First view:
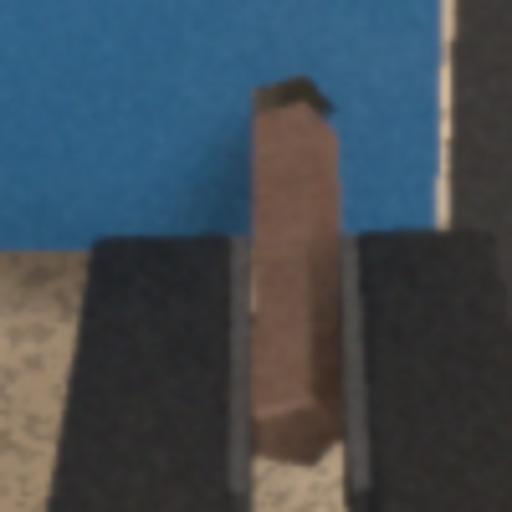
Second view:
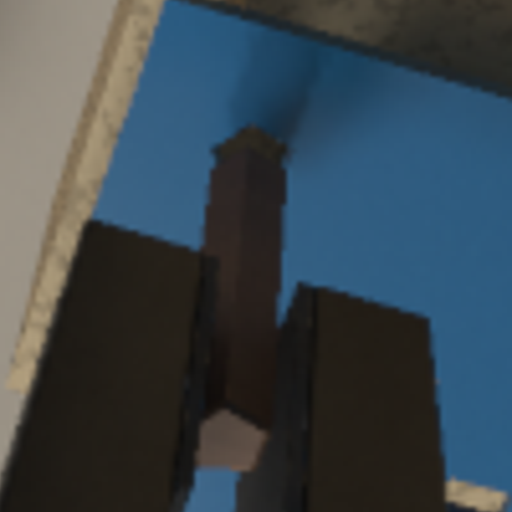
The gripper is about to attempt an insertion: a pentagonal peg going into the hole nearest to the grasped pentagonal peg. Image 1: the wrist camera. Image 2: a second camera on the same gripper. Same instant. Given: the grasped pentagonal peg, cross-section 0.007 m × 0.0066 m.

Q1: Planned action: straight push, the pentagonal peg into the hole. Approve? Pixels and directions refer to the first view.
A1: Yes. It's lined up and straight, so guide it straight in.

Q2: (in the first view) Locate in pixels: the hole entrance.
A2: [290, 113]

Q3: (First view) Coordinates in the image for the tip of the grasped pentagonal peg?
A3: [292, 132]

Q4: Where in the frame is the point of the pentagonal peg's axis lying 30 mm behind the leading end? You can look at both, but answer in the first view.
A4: [294, 395]

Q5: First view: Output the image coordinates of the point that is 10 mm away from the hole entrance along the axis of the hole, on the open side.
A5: [291, 189]

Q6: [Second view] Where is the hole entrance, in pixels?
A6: [252, 160]

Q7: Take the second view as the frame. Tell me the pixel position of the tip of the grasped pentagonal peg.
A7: [249, 177]

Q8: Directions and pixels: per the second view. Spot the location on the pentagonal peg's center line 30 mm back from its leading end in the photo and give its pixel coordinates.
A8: [229, 404]

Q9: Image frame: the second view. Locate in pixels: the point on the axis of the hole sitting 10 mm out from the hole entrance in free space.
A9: [246, 227]

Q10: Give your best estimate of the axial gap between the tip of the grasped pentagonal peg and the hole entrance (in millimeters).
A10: 2.6 mm

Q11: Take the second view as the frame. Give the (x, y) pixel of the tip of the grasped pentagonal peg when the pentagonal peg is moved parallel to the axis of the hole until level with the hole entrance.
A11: [250, 160]

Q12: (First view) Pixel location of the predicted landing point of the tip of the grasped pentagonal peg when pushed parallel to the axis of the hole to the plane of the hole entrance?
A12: [291, 113]
